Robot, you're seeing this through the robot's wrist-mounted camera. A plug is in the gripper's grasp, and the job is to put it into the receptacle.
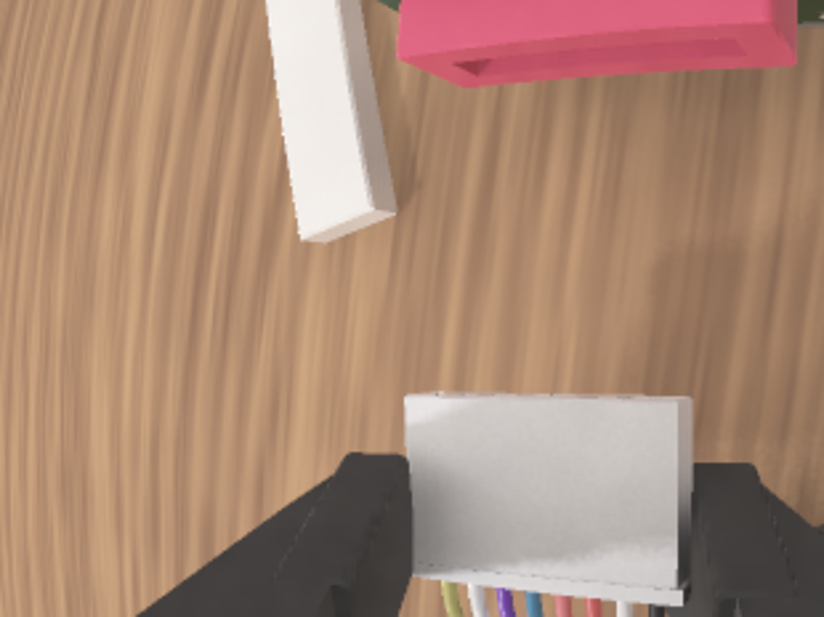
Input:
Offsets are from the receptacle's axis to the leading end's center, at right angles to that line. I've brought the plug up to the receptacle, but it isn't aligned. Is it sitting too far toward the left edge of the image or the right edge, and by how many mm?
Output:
The left edge, 5 mm

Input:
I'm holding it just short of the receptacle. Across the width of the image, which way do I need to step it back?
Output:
To the right.

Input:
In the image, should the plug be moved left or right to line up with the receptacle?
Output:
Right

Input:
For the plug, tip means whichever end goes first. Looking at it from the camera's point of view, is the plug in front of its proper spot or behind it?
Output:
behind

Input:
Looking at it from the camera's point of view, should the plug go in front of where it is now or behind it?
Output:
front

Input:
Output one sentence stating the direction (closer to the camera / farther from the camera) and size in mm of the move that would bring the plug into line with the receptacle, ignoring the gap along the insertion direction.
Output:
Move it 3 mm closer to the camera.

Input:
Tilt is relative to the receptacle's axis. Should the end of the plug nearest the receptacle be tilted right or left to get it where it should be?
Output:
right

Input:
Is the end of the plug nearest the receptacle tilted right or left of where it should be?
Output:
left

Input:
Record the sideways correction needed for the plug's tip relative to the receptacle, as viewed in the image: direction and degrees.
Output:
Right, 2°
